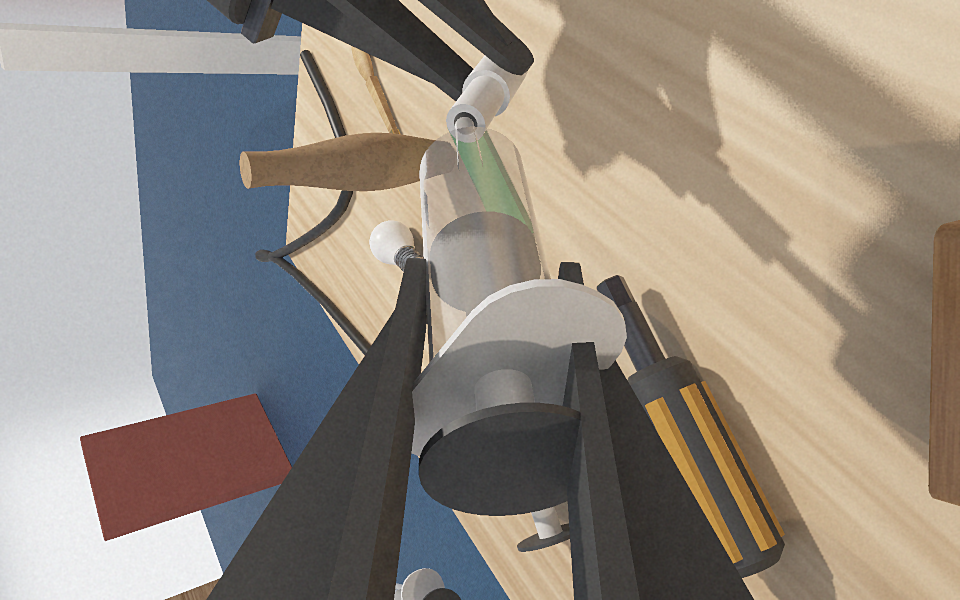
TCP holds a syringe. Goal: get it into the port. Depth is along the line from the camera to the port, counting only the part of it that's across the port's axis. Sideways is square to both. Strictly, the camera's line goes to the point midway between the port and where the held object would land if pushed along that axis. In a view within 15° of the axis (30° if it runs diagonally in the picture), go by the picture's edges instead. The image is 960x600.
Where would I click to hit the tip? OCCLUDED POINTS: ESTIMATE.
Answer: (464, 125)
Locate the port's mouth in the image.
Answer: (465, 123)
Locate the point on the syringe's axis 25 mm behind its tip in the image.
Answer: (473, 183)
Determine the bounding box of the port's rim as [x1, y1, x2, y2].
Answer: [454, 112, 477, 135]
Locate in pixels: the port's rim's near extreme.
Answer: (471, 114)
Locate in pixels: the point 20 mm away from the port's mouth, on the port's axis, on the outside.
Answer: (439, 161)
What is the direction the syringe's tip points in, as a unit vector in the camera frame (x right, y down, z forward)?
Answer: [-0.09, -0.70, 0.71]
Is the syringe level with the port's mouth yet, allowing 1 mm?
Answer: Yes
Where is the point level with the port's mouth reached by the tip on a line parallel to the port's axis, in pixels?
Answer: (465, 123)
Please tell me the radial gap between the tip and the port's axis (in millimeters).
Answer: 0.0
